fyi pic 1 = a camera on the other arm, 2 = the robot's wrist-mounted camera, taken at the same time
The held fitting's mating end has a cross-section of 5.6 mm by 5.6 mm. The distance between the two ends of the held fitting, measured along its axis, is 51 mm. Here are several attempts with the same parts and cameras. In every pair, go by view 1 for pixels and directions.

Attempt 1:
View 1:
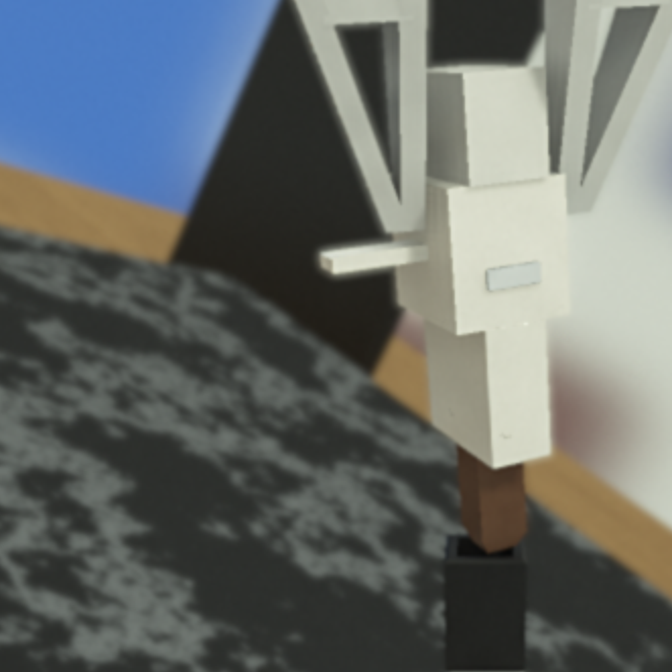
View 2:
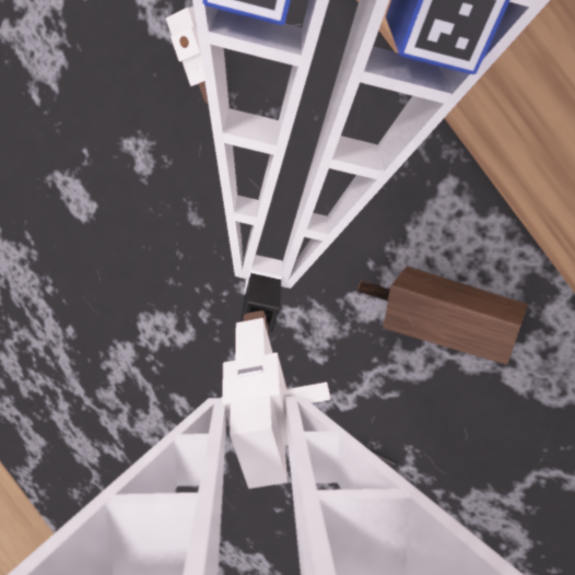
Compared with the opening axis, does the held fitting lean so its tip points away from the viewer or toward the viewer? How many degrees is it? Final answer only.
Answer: 5.7 deg away
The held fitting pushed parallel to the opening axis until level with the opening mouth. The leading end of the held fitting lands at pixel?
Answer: [495, 546]
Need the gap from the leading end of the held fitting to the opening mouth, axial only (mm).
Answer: 0.4

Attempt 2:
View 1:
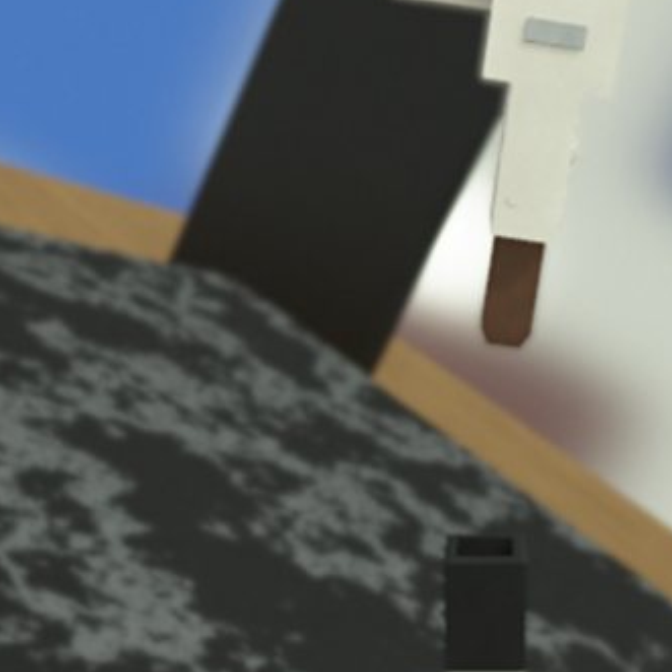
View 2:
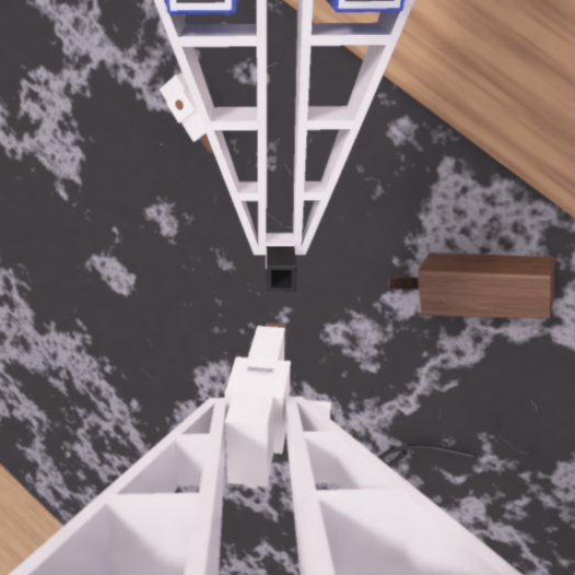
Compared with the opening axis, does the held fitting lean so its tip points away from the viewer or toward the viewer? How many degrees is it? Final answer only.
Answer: 3.6 deg away
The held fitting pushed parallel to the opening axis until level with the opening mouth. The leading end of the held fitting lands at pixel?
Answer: [501, 537]
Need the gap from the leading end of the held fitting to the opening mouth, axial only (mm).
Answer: 22.8

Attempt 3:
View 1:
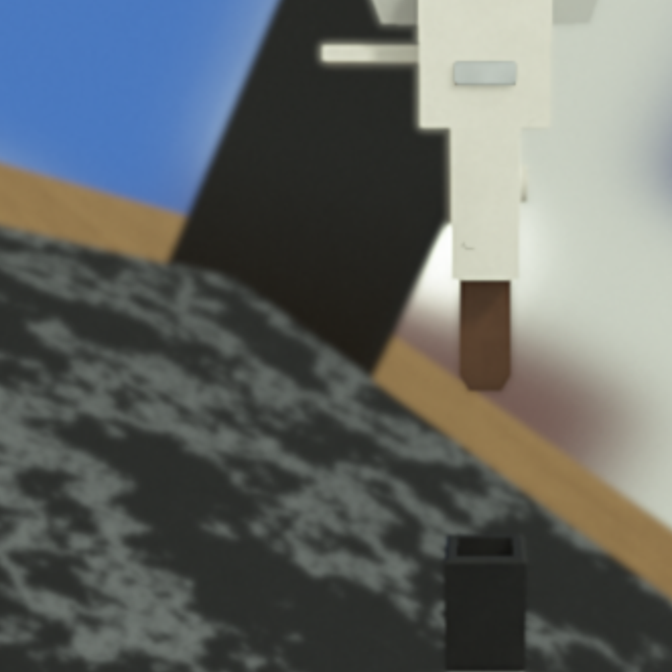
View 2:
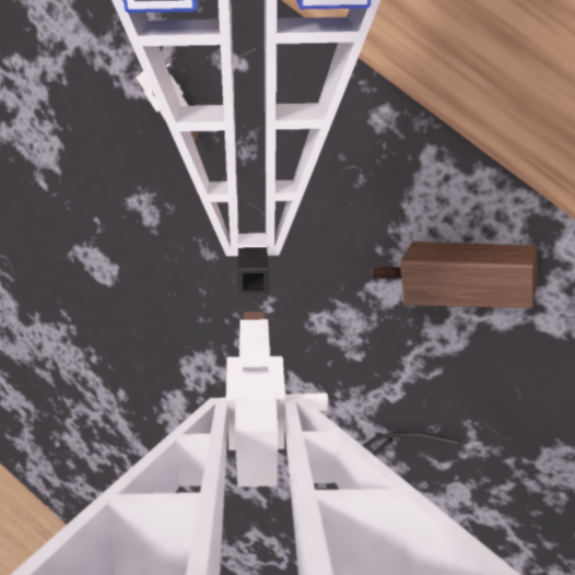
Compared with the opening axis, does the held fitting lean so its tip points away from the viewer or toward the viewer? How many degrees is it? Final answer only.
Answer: 0.0 deg
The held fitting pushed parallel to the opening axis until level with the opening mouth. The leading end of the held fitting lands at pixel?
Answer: [485, 546]
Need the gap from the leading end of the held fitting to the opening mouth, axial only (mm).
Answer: 18.3

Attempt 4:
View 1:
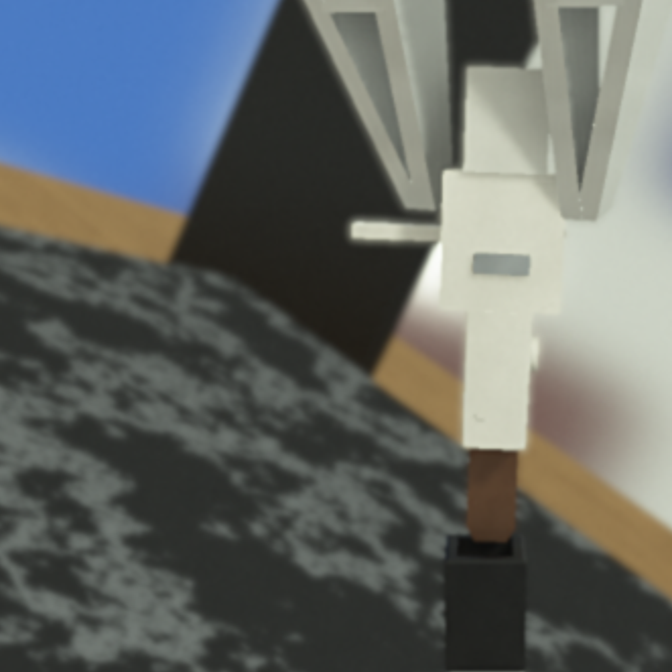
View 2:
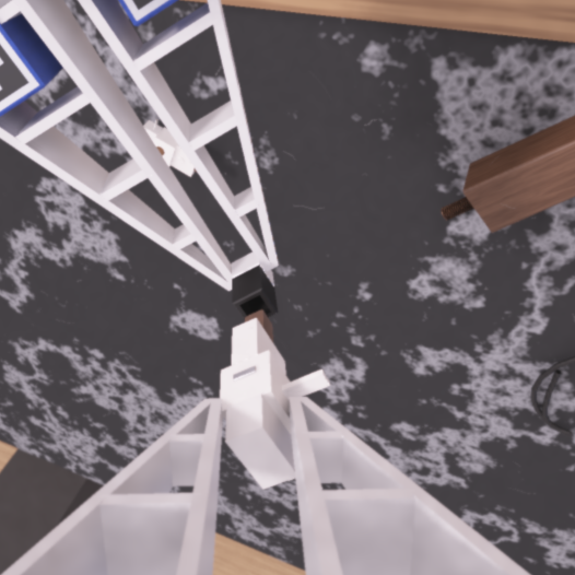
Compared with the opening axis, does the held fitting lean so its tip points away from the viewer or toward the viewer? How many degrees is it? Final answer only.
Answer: 0.3 deg toward
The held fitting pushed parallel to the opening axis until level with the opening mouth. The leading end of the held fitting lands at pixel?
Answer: [490, 537]
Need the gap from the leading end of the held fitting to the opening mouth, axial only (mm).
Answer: 0.2

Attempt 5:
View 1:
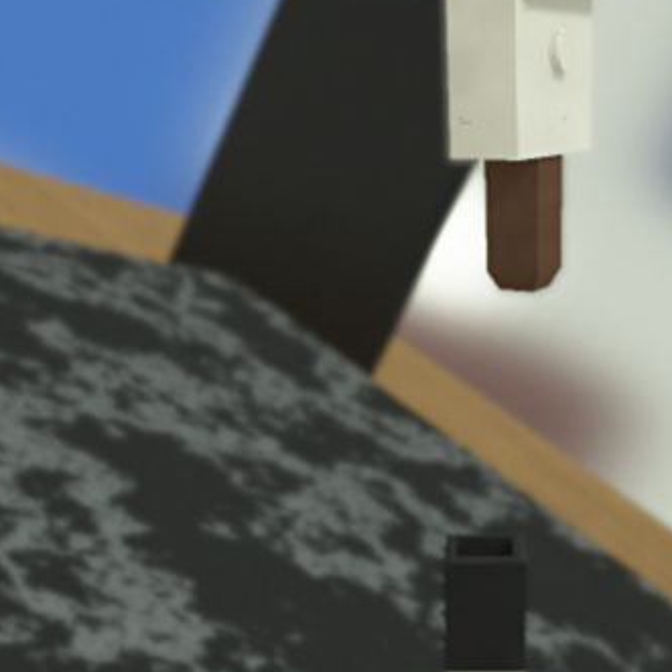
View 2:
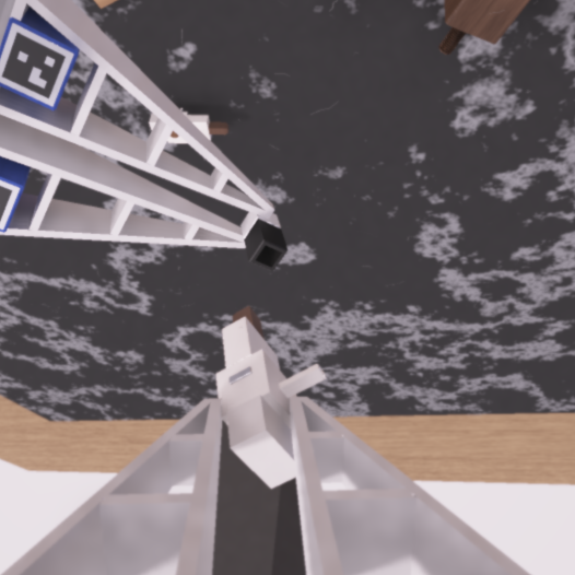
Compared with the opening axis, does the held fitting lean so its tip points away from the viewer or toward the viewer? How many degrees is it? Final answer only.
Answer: 2.6 deg away
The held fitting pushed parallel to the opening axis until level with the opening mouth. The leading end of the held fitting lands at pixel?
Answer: [521, 580]
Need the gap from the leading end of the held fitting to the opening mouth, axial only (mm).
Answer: 30.3
